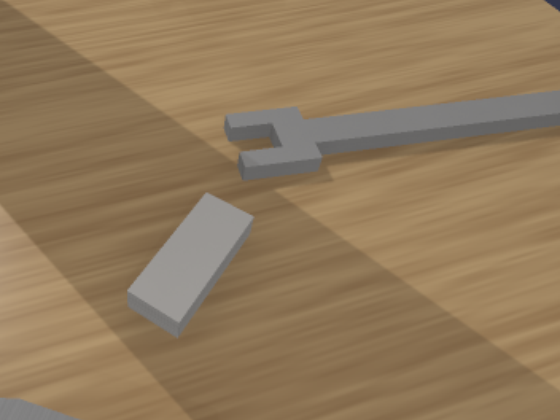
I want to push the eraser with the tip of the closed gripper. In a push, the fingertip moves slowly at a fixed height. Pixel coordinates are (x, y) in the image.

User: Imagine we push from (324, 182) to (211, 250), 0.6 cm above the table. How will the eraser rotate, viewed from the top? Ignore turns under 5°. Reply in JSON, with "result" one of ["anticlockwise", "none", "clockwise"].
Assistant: {"result": "none"}
